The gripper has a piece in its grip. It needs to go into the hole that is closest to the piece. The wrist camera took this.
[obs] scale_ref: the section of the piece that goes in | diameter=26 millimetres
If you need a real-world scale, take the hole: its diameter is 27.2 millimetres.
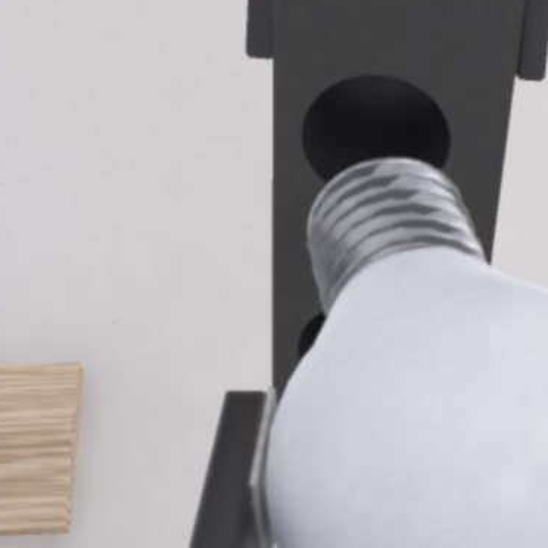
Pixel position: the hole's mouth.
(375,140)
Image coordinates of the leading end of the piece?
(384,221)
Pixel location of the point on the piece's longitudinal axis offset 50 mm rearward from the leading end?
(456,438)
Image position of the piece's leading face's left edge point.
(311,223)
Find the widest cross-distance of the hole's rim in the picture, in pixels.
149 px
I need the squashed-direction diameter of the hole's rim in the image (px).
125 px
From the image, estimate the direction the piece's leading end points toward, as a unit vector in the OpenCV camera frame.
[-0.22, -0.55, 0.81]
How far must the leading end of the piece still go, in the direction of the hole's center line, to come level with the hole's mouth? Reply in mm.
30.9 mm
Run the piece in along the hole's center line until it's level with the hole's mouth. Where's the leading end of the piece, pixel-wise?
(395,121)
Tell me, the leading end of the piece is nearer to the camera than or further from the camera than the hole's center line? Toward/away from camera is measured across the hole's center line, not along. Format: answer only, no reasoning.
Nearer
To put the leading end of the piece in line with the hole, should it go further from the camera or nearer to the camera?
Further
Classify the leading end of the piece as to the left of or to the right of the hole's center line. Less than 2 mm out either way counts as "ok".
Right
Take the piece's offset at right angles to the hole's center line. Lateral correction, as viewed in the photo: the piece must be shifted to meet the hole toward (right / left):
Left
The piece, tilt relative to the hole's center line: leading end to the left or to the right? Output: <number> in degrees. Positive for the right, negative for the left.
-14
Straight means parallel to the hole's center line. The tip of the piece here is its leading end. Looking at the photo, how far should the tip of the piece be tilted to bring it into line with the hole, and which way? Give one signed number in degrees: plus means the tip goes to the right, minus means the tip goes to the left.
14°
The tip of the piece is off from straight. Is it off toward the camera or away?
away
